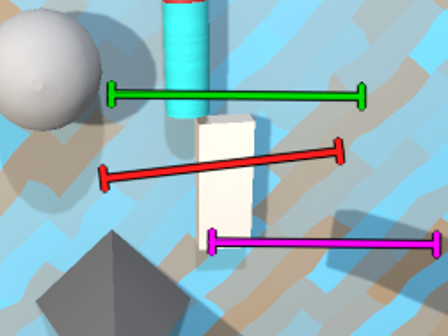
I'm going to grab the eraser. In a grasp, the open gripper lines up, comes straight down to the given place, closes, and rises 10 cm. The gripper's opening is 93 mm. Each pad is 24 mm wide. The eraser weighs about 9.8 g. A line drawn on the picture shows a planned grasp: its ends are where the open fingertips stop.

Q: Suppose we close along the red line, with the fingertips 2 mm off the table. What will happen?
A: It's held firmly, and lifts cleanly.
